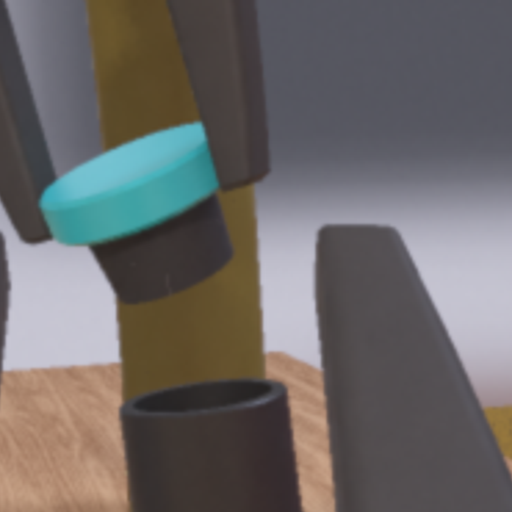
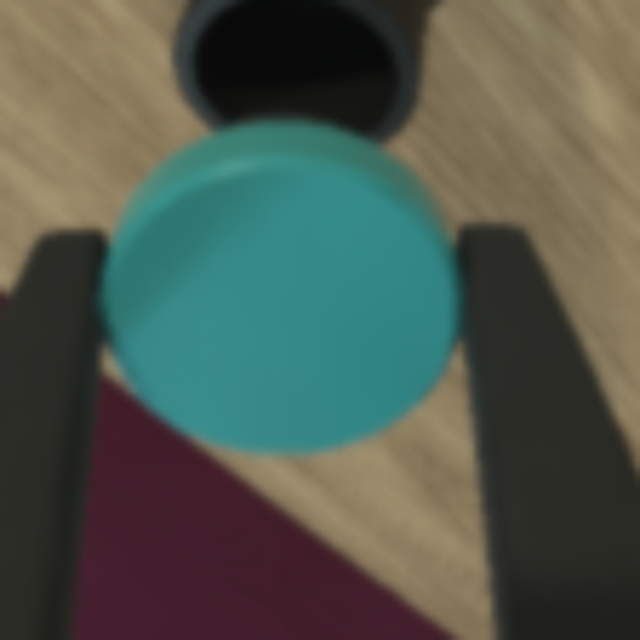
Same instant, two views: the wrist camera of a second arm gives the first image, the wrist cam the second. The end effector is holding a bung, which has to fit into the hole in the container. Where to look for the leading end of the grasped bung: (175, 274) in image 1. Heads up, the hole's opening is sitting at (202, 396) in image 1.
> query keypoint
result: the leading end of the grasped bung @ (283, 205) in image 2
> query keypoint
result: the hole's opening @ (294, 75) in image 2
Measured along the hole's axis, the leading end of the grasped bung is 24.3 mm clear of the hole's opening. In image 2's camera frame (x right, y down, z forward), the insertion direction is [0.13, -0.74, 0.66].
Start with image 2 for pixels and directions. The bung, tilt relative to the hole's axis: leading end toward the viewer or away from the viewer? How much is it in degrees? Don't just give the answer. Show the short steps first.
If it were straight, the bung would be seen about 46° from end-on
It's seen about 29° from end-on
Its tail end leans 46 - 29 = 17° toward the viewer, so its leading end points away from the viewer
Answer: away, 17 degrees

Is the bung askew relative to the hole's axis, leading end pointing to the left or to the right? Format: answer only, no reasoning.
left

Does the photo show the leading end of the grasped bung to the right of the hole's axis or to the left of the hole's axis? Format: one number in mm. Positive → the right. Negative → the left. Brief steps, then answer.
Leading end at (283, 205), hole at (294, 75)
Gap along the axis ≈ 24.3 mm
Pushed straight in, it lands at (311, 75)
Its miss has a component of 16.2 px to the right
Scale that way ≈ 7.63 px/mm
Offset = 16.2 / 7.63 = 2.1 mm
Answer: 2.1

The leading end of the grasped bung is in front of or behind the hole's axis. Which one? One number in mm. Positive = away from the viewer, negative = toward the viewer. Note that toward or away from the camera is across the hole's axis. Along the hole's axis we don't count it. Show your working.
Image 2: leading end at (283, 205), hole at (294, 75)
Image 1: leading end at (175, 274), hole at (202, 396)
Let g be the gap along the axis, d the offset away from image 2's camera, and s the offset to the right in image 2
s ≈ 2.1 mm
In image 2 it looks 15.2 mm out along the axis: 0.65 g + 0.76 d - 0.01 s = 15.2
In image 1 it looks 24.0 mm out along the axis: 0.98 g + 0.15 d + 0.11 s = 24.0
Solving: g = 24.4 mm, d = -0.8 mm
Answer: -0.8
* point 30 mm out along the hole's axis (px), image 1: (182, 244)
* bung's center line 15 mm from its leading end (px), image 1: (146, 204)
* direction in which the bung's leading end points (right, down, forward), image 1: [0.37, 0.89, 0.28]
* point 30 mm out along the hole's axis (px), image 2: (256, 240)
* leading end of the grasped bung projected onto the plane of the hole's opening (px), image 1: (192, 396)
